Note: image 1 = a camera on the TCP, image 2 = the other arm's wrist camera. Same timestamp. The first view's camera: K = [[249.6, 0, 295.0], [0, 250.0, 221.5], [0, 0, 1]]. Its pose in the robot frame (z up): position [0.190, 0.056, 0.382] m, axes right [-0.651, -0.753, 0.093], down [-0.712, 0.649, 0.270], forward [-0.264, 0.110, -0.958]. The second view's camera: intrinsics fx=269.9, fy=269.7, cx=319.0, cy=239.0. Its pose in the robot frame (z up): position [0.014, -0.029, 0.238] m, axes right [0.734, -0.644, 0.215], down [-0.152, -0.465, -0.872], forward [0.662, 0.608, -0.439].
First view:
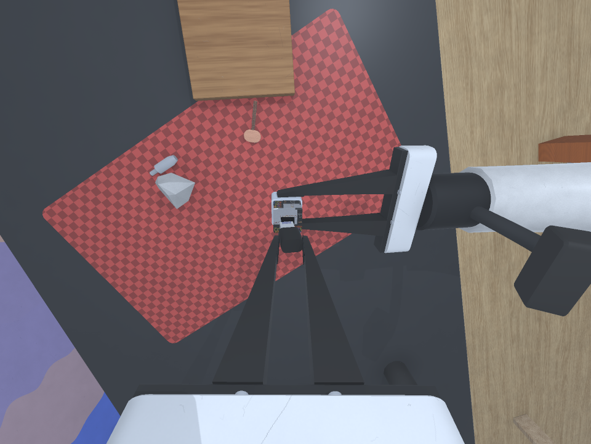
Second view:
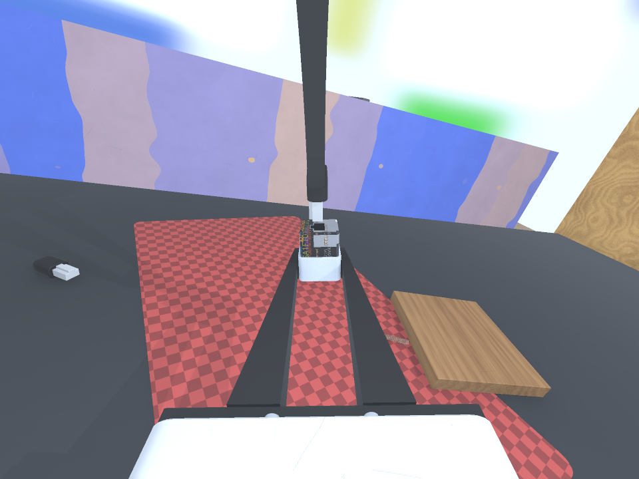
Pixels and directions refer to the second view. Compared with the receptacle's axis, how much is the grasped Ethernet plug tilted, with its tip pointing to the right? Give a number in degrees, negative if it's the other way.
0
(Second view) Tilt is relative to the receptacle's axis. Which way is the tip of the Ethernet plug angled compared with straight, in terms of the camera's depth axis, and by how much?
Away from the camera, 6°
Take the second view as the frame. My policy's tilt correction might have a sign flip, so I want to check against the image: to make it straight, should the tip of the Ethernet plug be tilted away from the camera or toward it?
The tip should be tilted toward the camera.
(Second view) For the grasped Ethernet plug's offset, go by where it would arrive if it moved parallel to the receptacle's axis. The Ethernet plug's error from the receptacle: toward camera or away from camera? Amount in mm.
Away from camera, 2 mm.
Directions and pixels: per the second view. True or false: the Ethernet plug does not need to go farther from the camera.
True
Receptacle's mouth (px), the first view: (287, 220)
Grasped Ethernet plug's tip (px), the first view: (286, 224)
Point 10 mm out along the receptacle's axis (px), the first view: (288, 226)
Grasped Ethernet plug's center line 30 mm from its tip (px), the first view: (291, 243)
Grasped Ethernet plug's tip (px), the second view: (317, 217)
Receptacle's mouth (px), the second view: (319, 226)
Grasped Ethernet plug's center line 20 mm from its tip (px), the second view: (317, 189)
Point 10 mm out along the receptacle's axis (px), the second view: (319, 212)
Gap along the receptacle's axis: 0.6 cm
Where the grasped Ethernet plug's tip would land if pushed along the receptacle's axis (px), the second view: (317, 225)
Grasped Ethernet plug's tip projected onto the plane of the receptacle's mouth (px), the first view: (285, 221)
